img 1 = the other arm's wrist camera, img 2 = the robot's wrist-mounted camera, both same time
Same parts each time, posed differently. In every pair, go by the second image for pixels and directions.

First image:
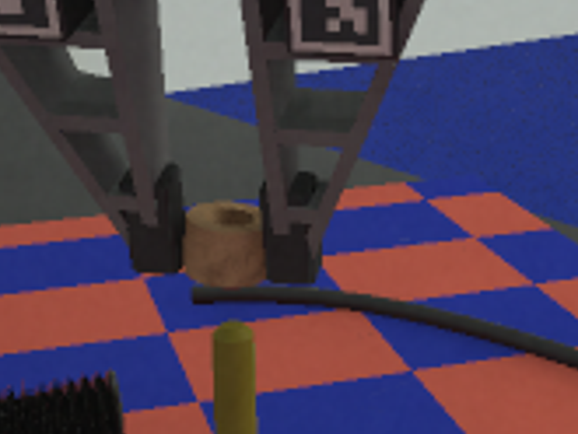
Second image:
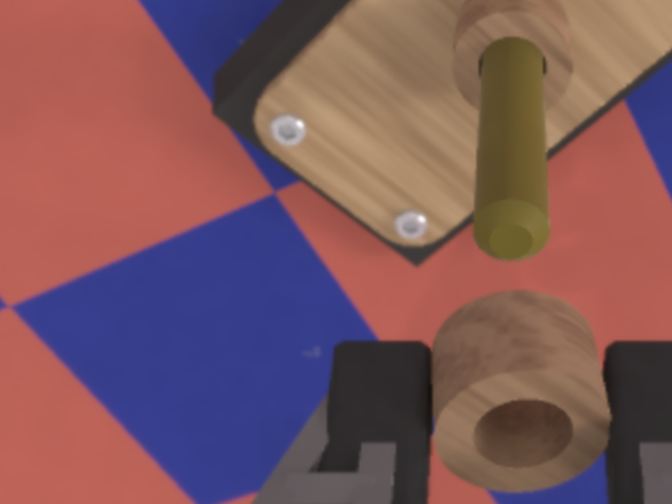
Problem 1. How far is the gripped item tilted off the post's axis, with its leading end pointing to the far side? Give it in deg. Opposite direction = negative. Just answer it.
0
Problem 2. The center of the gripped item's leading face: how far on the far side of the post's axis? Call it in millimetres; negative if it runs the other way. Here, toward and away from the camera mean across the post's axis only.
+3.7
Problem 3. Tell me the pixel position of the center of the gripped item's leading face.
(513,351)

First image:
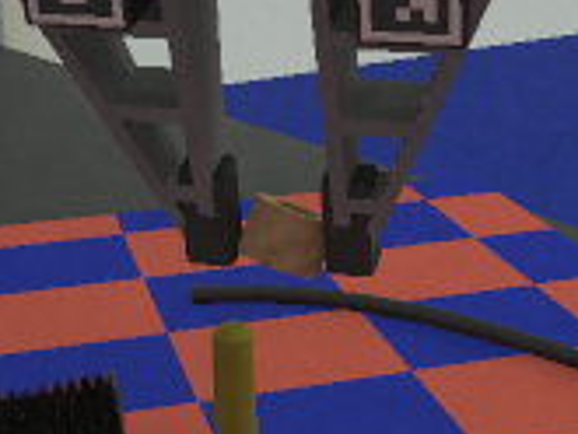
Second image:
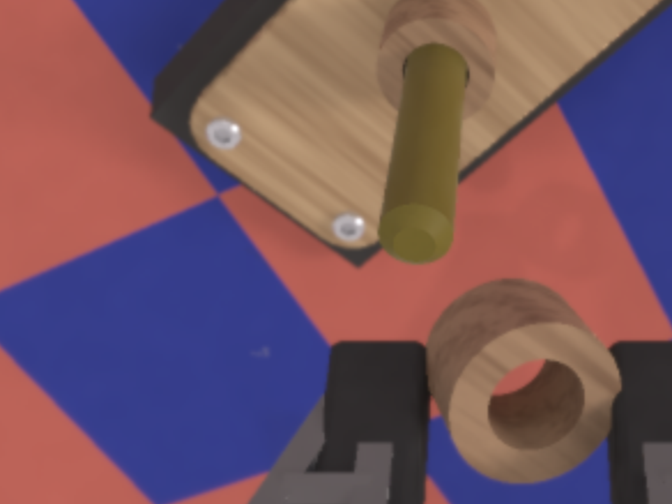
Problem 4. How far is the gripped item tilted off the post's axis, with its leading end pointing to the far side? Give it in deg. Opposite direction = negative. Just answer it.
+18
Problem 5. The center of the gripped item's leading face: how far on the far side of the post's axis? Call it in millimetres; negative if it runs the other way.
+1.4
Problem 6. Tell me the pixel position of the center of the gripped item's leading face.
(503,353)

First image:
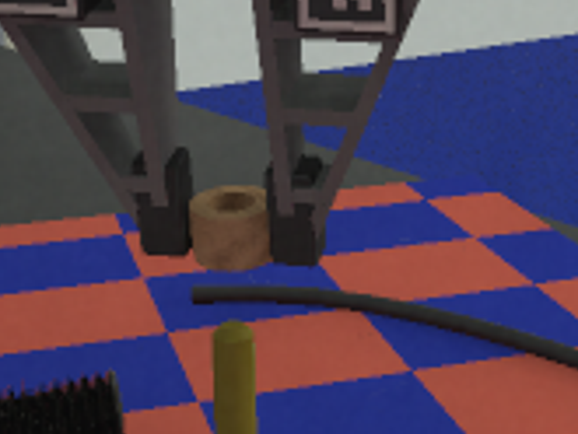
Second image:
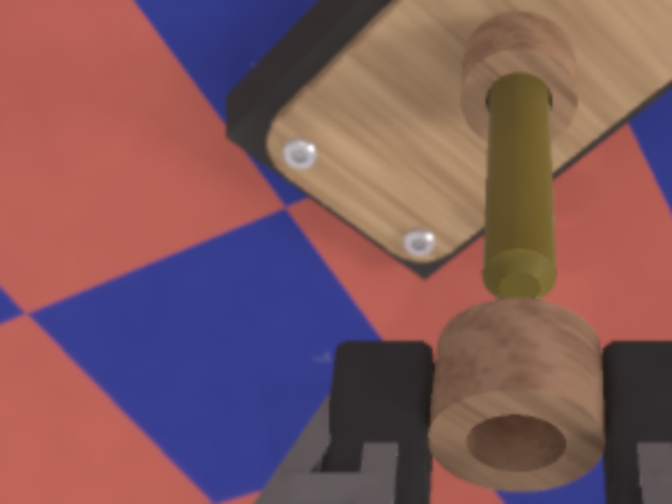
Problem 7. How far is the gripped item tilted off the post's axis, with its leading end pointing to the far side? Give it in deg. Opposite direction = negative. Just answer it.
-5
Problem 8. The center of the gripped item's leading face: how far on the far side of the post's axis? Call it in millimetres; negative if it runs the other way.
-3.5
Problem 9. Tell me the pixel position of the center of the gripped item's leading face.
(519,350)

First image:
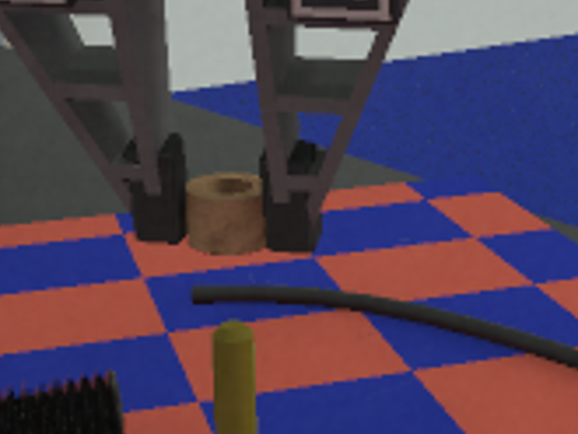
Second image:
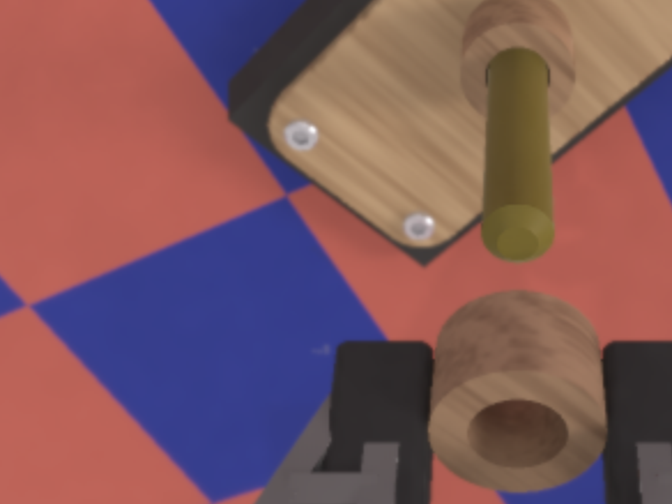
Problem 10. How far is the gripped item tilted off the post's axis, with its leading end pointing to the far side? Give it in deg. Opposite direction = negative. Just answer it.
0
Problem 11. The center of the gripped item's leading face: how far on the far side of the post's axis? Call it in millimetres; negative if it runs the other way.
0.0
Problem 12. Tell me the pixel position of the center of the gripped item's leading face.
(517,351)
